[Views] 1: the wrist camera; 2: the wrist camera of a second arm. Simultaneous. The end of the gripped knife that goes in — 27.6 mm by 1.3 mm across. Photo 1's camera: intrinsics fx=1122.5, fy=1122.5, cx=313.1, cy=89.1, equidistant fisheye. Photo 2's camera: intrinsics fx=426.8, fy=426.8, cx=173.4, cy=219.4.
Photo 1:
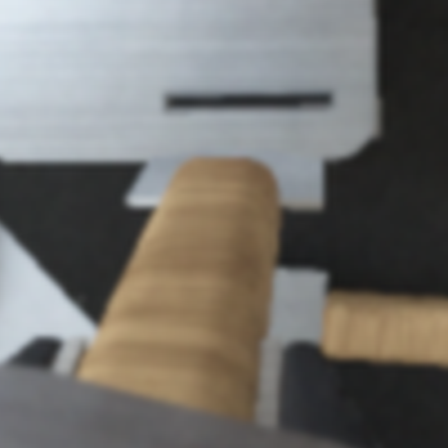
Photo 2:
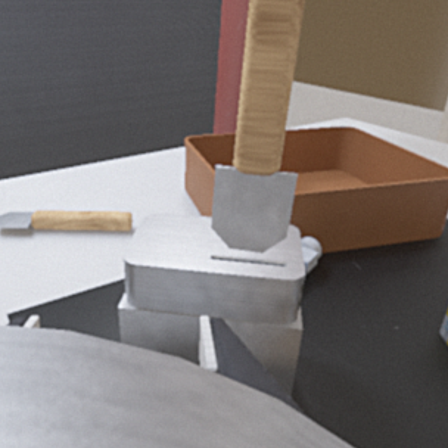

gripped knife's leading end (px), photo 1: (239, 152)
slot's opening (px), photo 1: (248, 101)
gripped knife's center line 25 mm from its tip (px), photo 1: (228, 189)
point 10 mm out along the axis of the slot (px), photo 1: (243, 113)
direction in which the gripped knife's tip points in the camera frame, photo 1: [0.00, -0.17, 0.99]
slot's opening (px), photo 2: (247, 260)
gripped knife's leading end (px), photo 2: (246, 250)
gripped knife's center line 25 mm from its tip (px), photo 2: (253, 189)
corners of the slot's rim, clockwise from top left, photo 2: (212, 255), (284, 262), (284, 265), (211, 258)
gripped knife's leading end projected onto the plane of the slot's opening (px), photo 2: (244, 269)
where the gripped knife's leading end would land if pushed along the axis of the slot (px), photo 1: (243, 140)

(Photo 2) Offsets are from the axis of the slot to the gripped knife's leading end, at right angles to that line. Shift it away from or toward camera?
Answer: Away

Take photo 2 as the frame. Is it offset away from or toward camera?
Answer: Toward

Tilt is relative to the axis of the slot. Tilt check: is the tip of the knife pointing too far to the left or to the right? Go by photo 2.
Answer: left

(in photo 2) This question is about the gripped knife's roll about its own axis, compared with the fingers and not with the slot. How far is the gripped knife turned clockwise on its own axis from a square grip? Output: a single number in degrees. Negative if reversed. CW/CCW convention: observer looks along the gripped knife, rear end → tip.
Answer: 1

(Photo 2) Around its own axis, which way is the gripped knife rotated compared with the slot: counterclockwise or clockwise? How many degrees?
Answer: 2° clockwise
